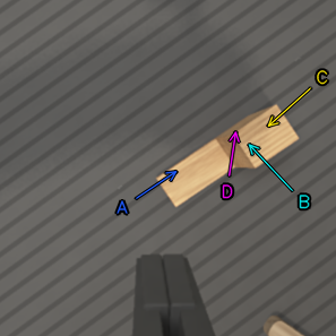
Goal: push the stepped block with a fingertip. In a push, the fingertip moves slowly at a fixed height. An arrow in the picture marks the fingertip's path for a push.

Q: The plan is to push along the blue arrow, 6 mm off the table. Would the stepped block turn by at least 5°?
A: No
